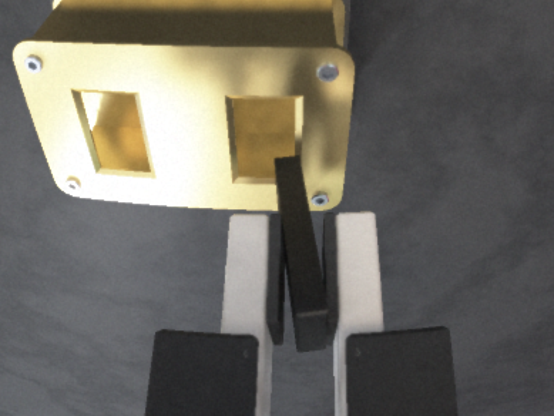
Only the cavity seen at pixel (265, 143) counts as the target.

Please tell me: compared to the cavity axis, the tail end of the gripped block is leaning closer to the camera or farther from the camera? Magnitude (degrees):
1° closer
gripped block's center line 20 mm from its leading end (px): [298, 247]
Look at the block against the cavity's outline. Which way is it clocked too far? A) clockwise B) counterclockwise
B
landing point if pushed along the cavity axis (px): [287, 178]
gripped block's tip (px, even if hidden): [287, 180]
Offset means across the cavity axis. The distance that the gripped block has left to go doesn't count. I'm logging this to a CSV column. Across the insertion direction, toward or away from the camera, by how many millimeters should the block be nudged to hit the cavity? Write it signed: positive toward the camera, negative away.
11
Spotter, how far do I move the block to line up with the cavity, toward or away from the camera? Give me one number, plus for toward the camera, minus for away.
+11 mm
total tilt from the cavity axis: 7°
